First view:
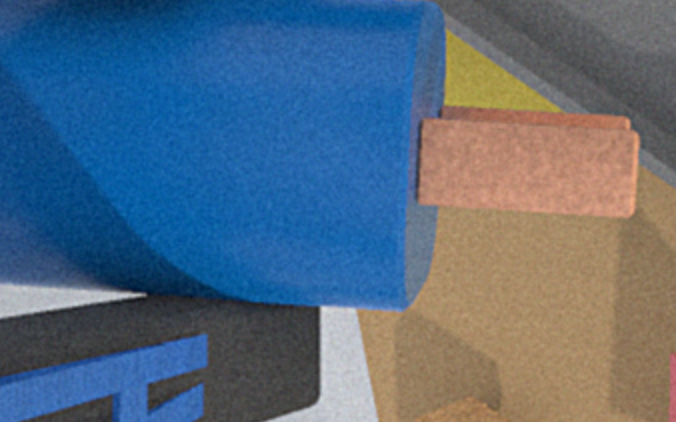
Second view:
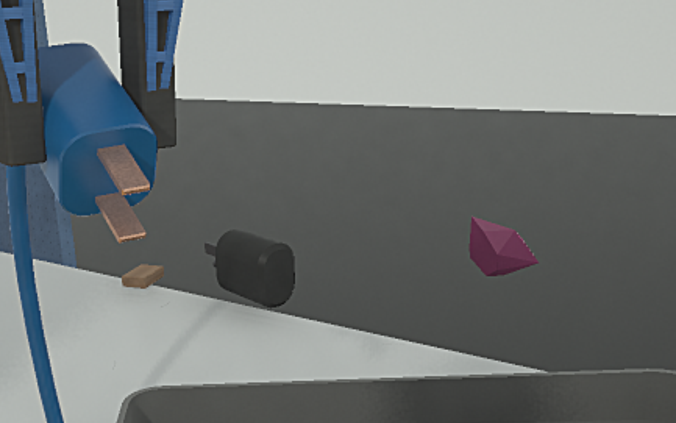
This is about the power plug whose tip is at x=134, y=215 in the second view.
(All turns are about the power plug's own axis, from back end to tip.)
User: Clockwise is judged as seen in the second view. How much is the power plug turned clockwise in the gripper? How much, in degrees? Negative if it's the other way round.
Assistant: -6
